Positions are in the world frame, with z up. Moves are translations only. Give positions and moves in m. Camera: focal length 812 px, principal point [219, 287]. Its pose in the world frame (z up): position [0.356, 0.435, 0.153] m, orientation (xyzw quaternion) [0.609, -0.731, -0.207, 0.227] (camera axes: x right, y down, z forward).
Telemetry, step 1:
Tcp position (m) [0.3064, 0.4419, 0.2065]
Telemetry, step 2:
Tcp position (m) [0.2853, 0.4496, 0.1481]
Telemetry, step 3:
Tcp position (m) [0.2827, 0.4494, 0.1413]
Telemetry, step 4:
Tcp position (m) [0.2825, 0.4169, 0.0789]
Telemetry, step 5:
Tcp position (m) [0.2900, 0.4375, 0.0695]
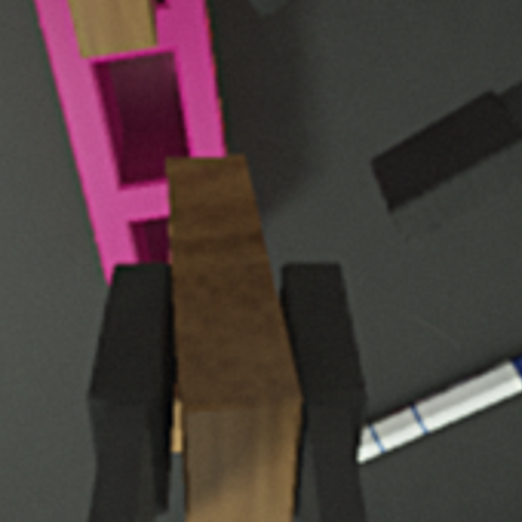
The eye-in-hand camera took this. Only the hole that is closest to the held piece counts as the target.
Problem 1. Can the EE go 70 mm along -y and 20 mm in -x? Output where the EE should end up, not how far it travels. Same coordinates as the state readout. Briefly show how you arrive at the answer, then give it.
Now at [0.2900, 0.4375, 0.0695]
Move by [-0.0200, -0.0700, 0.0000]
x: 0.2900 - 0.0200 = 0.2700
y: 0.4375 - 0.0700 = 0.3675
z: 0.0695 + 0.0000 = 0.0695
So: [0.2700, 0.3675, 0.0695]

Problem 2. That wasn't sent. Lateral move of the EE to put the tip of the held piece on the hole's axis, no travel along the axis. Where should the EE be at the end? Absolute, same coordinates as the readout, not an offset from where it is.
[0.2918, 0.4464, 0.0695]

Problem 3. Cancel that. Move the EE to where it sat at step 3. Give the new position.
[0.2827, 0.4494, 0.1413]
